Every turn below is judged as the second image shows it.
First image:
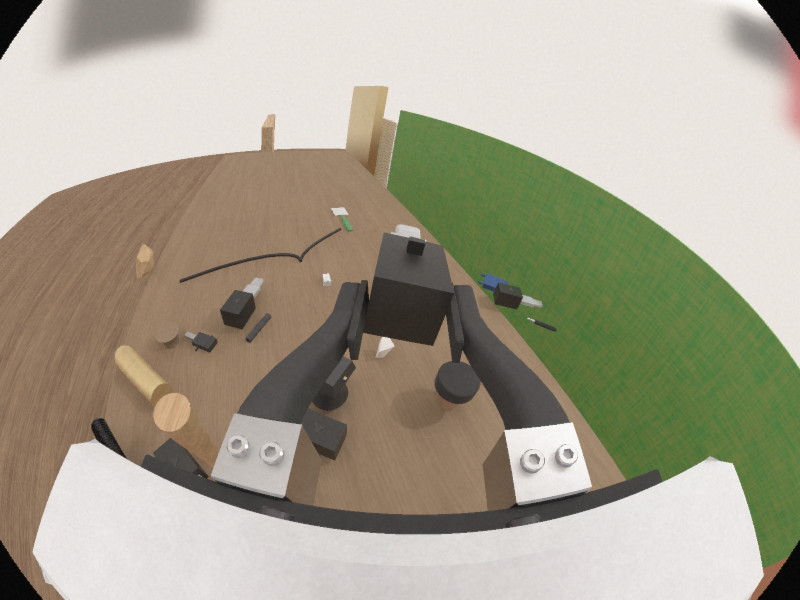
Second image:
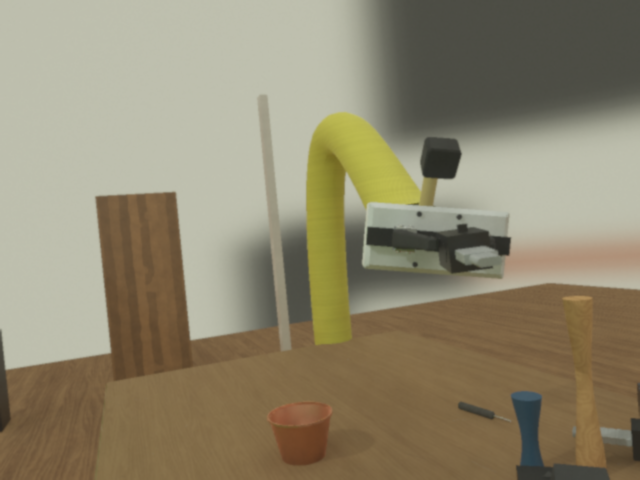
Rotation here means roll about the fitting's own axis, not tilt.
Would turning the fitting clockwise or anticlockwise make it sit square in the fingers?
clockwise

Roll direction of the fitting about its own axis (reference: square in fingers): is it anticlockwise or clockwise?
anticlockwise
